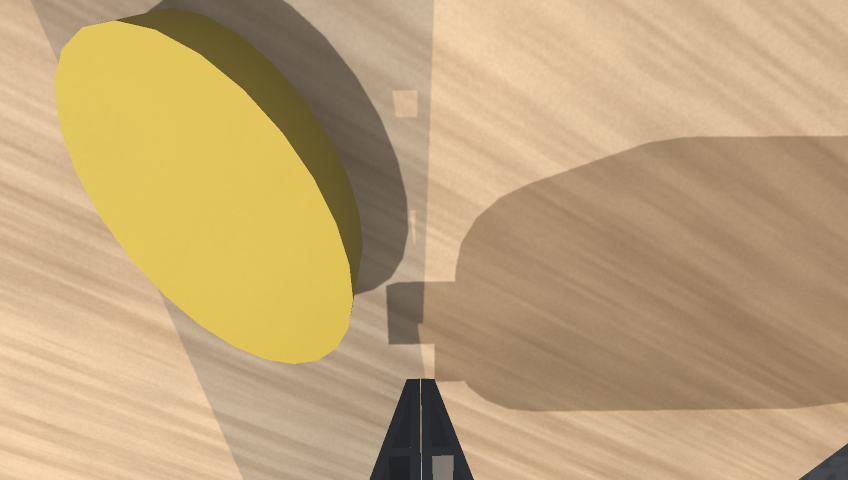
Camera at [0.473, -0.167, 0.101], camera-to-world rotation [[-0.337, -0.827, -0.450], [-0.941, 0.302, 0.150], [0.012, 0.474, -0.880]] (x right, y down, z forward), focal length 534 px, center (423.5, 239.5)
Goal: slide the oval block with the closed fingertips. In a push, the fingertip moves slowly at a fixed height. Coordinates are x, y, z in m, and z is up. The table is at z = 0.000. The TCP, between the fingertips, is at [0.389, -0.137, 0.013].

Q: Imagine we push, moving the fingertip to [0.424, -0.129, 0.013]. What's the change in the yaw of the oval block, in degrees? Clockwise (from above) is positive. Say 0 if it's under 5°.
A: 0
